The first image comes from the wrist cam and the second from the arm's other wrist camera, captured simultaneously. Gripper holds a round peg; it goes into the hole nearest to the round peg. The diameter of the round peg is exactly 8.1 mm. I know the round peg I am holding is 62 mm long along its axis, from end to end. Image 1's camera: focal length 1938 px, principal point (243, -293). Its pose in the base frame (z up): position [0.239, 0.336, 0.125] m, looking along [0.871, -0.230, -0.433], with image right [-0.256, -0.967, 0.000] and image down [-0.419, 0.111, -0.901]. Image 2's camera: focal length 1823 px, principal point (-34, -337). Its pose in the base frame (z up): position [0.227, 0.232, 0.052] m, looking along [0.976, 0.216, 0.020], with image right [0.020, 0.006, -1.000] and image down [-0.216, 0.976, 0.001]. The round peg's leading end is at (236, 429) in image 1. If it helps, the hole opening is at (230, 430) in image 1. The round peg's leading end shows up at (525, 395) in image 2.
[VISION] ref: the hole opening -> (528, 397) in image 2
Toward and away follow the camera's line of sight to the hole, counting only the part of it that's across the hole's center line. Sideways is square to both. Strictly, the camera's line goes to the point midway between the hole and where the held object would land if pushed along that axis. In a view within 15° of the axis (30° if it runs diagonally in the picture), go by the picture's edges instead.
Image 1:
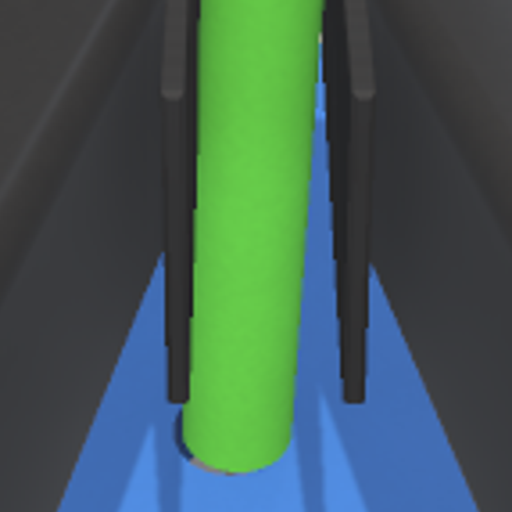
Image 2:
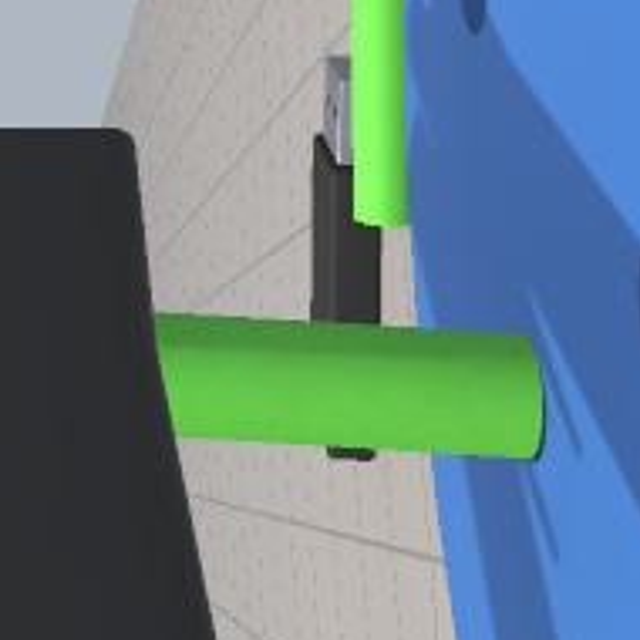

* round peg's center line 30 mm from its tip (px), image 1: (257, 85)
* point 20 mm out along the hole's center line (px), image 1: (229, 213)
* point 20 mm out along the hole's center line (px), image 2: (240, 395)
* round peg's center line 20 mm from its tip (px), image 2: (236, 378)
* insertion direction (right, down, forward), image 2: [1.00, 0.00, -0.02]
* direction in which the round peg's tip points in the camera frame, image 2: [1.00, 0.05, -0.02]
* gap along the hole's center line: 0 mm
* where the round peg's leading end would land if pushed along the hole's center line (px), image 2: (530, 395)
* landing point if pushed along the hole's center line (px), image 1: (236, 433)
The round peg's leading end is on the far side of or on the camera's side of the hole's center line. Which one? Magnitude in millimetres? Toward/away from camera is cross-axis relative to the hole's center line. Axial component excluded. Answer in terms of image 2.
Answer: camera's side, 1 mm
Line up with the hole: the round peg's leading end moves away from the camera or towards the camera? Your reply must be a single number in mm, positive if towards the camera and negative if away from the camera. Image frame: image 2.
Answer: -1
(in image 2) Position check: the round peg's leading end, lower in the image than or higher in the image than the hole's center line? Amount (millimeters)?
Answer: 0 mm
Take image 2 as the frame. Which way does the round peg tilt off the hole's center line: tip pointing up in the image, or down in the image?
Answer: down
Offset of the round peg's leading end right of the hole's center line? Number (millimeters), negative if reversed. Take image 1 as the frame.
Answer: 1
